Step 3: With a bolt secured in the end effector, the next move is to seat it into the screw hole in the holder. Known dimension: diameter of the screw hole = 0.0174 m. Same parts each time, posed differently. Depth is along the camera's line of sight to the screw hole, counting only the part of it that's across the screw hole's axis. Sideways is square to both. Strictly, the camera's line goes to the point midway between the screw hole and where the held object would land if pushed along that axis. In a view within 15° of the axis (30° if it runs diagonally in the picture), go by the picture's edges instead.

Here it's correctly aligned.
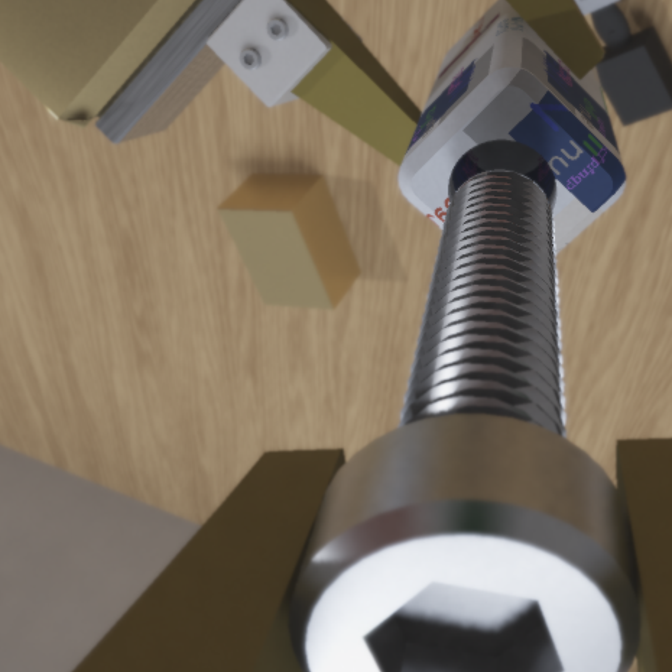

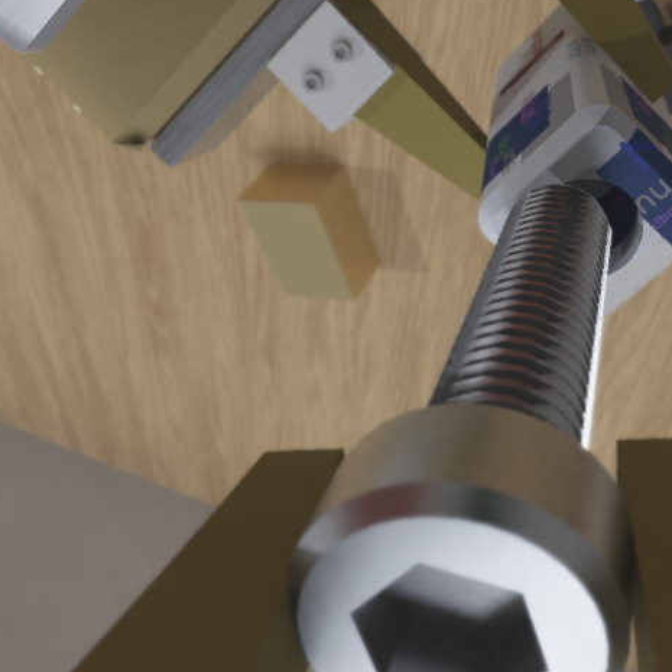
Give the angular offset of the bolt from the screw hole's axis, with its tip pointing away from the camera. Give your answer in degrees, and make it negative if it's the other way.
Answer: 5
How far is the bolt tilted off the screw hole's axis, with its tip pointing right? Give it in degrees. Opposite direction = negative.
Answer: 7
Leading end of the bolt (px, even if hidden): (558, 231)

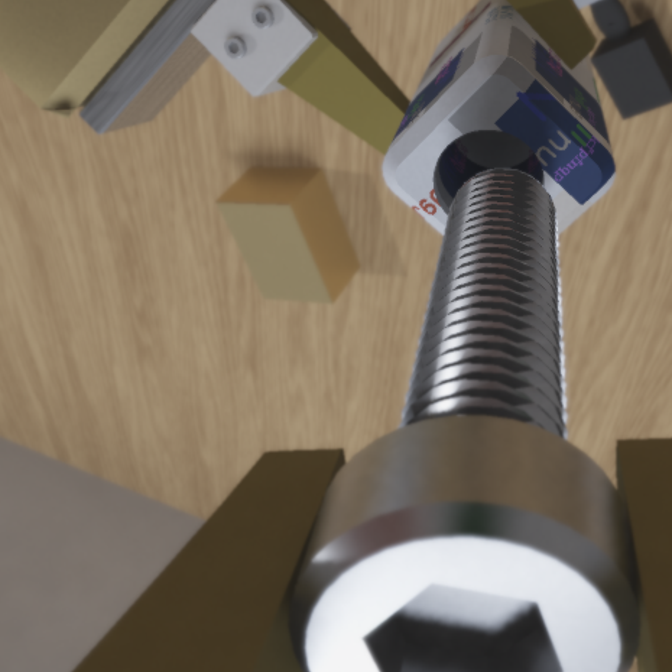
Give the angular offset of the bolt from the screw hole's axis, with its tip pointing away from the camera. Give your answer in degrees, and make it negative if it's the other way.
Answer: 0
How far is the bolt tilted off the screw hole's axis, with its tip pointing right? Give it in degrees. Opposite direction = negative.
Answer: 0
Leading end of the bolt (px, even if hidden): (503, 215)

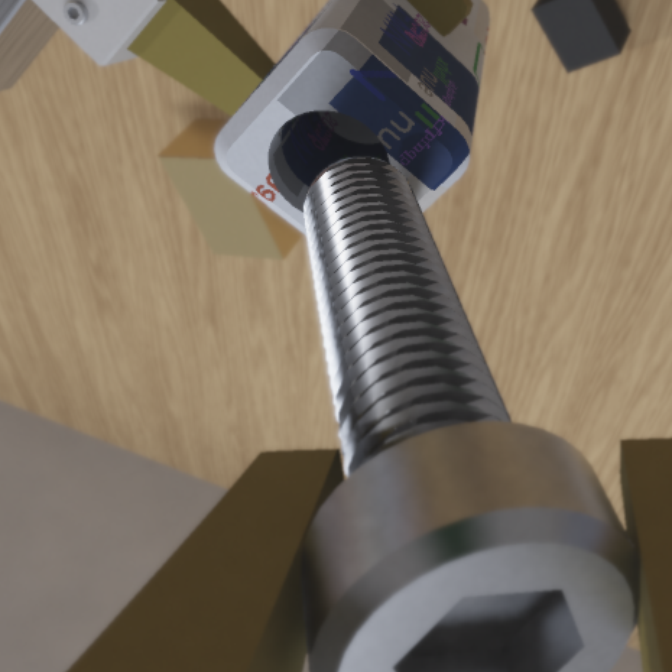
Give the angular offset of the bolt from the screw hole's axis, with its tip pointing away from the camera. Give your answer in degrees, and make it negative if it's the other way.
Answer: 8
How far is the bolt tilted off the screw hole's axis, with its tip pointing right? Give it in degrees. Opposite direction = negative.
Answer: -15
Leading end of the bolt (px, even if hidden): (359, 205)
